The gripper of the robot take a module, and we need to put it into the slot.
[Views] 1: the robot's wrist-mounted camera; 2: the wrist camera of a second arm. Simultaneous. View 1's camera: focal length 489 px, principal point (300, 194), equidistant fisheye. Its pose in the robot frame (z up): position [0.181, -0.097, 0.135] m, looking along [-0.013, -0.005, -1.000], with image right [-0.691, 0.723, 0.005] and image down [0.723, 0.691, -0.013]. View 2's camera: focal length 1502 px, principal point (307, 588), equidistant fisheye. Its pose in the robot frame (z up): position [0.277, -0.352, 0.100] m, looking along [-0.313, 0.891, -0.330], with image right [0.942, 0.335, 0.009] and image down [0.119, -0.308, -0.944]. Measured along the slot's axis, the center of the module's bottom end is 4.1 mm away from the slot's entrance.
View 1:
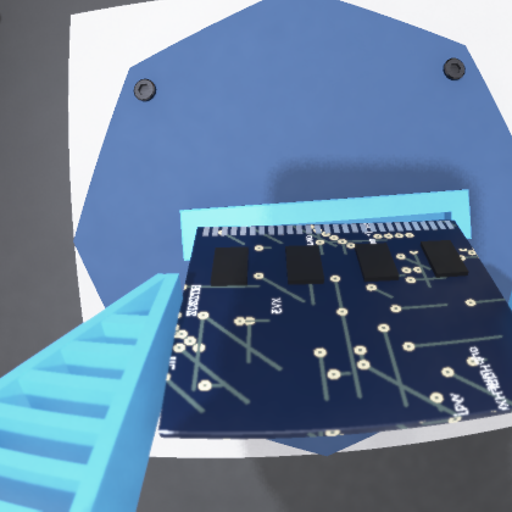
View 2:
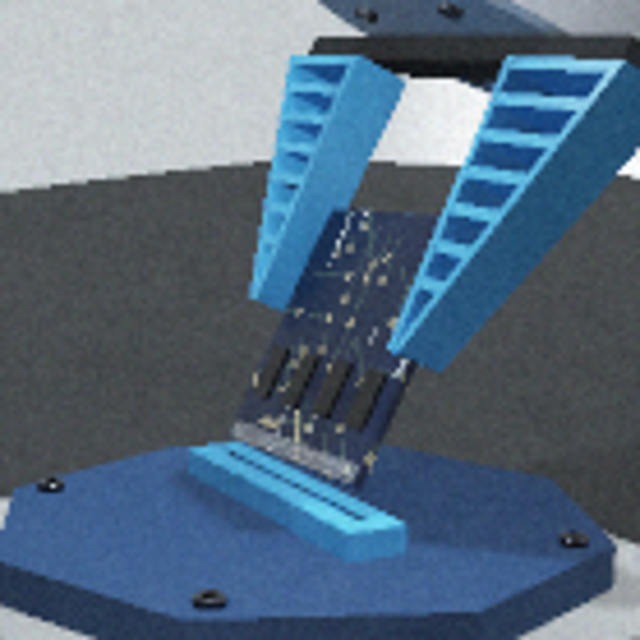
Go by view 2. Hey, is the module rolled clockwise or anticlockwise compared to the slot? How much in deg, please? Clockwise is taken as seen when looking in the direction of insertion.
4° clockwise
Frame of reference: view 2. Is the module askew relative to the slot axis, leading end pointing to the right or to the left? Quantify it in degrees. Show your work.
Leading end at (288, 461)
50 mm back along its center line: (393, 229)
If it were straight, that would be at (289, 202)
The difference has a component of 106.3 px to the right
At about 5.24 px/mm, that's 106.3 / 5.24 = 20.3 mm
Its tail end leans asin(20.3 / 50) = 24° that way, so its leading end points to the left
So: 24° left
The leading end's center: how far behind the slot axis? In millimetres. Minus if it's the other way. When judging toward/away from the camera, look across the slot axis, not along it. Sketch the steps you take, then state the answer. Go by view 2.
Leading end at (288, 461), slot at (287, 481)
Gap along the axis ≈ 4.1 mm
Pushed straight in, it lands at (287, 481)
Its miss has a component of 0.0 px toward the viewer
Scale that way ≈ 1.35 px/mm
Offset = 0.0 / 1.35 = 0.0 mm
So: 0.0
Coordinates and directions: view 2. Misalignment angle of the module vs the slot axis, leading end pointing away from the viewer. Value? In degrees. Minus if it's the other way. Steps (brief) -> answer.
If it were straight, the module would be seen about 76° from end-on
It's seen about 91° from end-on
Its tail end leans 91 - 76 = 15° away from the viewer, so its leading end points toward the viewer
So: -15
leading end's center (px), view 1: (329, 226)
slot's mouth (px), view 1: (328, 225)
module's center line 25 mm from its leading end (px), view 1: (346, 298)
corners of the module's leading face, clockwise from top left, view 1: (201, 226), (450, 219), (449, 225), (201, 232)
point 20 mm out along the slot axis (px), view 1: (335, 231)
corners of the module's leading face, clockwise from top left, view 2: (229, 437), (350, 486), (358, 490), (235, 440)
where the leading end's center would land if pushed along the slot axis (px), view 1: (328, 225)
